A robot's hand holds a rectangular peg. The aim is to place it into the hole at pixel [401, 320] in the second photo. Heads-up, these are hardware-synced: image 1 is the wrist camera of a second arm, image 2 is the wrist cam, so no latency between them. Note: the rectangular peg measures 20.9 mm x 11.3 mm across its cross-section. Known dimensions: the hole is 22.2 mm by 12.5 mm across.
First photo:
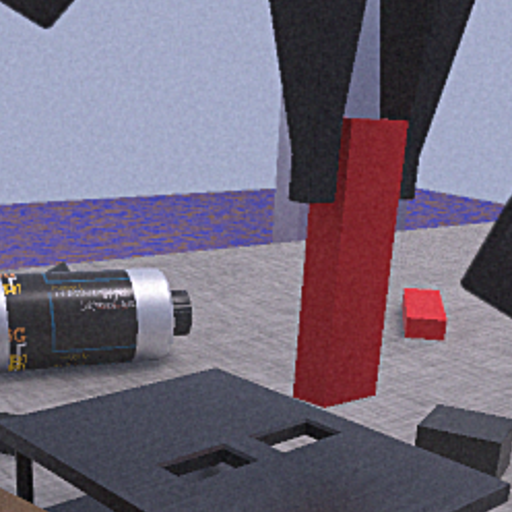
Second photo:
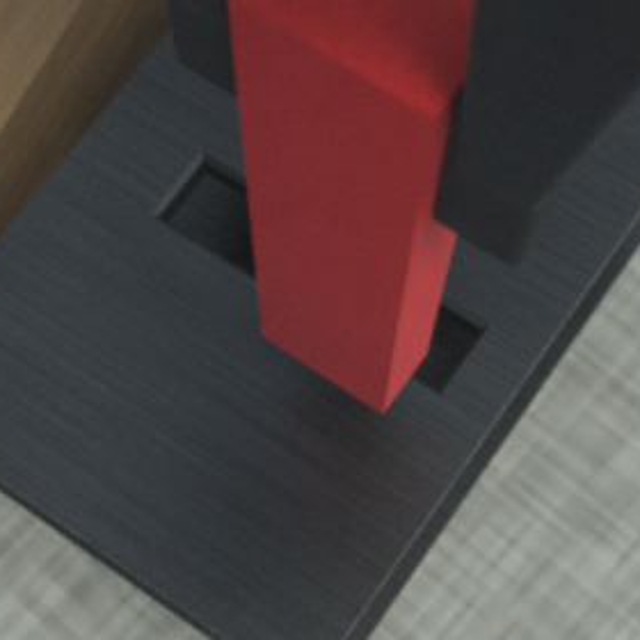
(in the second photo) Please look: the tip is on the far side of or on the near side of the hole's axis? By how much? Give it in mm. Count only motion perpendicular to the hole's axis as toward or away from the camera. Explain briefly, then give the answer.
The second photo: tip at [344, 344], hole at [401, 320]
The first photo: tip at [334, 396], hole at [295, 434]
Let g be the gap along the axis, d the offset away from the second photo's camera, and s the offset to the right in the second photo
s ≈ -8.6 mm
In the second photo it looks -3.8 mm out along the axis: 0.42 g + 0.91 d + 0.05 s = -3.8
In the first photo it looks 10.9 mm out along the axis: 0.93 g + 0.05 d + 0.37 s = 10.9
Solving: g = 15.7 mm, d = -11.0 mm
So: 11.0 mm to the near side
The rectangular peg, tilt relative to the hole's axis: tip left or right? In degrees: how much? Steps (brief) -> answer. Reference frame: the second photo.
Tip at [344, 344]
50 mm back along its center line: [358, 146]
If it were straight, that would be at [333, 146]
The difference has a component of 25.1 px right
At about 9.86 px/mm, that's 25.1 / 9.86 = 2.5 mm
Its top leans asin(2.5 / 50) = 3° that way, so its tip points left
So: 3 degrees left
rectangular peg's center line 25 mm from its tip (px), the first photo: [343, 304]
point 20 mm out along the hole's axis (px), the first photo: [300, 367]
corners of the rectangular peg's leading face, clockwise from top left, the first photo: [292, 397], [344, 385], [375, 395], [324, 408]
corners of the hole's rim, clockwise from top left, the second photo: [366, 255], [481, 325], [437, 387], [322, 315]
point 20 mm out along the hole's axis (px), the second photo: [404, 260]
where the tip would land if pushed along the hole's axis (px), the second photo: [346, 385]
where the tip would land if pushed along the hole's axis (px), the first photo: [329, 450]
